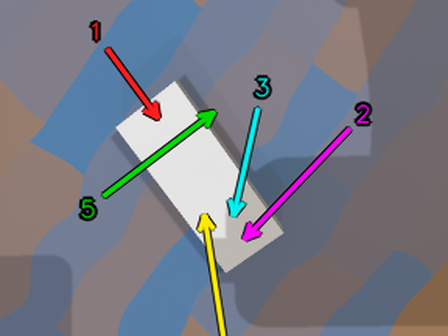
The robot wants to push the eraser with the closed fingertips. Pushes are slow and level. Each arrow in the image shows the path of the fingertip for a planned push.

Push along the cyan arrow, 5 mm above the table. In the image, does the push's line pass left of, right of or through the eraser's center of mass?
Right of it

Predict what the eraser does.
It slides, and turns clockwise by about 30° (seen from above).
